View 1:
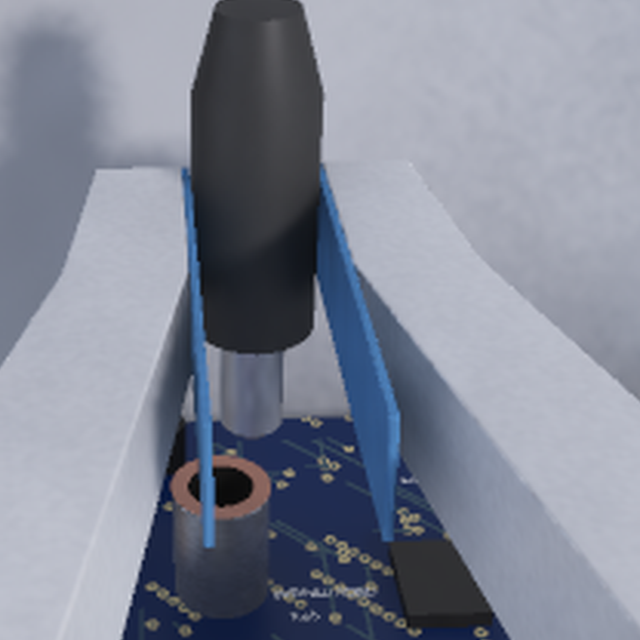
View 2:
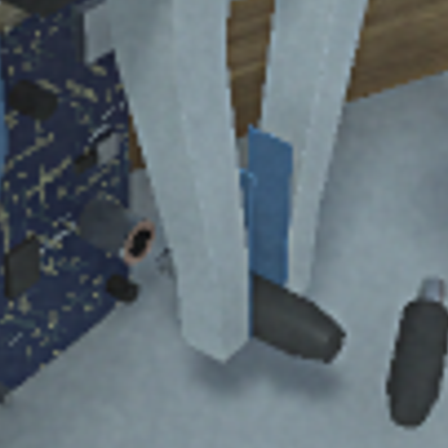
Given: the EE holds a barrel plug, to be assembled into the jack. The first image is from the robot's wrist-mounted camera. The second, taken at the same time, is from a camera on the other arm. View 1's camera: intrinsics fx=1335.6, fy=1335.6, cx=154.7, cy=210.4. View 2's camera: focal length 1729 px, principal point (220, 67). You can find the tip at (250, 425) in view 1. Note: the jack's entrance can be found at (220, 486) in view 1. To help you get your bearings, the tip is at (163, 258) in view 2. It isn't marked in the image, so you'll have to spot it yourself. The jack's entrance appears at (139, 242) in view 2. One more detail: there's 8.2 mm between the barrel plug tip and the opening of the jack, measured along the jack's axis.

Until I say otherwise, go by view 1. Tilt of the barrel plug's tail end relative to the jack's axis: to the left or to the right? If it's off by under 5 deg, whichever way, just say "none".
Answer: none
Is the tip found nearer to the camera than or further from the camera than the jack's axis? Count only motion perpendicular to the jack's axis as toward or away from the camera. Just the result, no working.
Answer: nearer
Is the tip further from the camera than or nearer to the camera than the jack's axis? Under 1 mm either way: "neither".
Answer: nearer
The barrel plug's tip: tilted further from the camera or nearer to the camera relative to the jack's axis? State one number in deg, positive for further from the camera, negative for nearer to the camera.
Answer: +1
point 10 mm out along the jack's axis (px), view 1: (219, 397)
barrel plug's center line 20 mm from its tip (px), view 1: (254, 228)
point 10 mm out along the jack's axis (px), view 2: (180, 263)
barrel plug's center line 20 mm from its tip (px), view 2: (247, 301)
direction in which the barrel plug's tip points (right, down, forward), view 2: [-0.78, -0.33, 0.53]
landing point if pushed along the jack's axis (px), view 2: (130, 241)
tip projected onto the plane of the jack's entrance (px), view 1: (250, 498)
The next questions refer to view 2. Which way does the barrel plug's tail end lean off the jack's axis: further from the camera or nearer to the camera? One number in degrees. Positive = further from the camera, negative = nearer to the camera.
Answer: -1
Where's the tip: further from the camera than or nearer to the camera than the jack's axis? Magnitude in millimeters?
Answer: 3 mm nearer
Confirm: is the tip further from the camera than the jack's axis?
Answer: no
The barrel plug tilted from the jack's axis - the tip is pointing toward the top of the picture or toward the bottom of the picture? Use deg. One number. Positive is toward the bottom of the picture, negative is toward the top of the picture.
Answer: 0
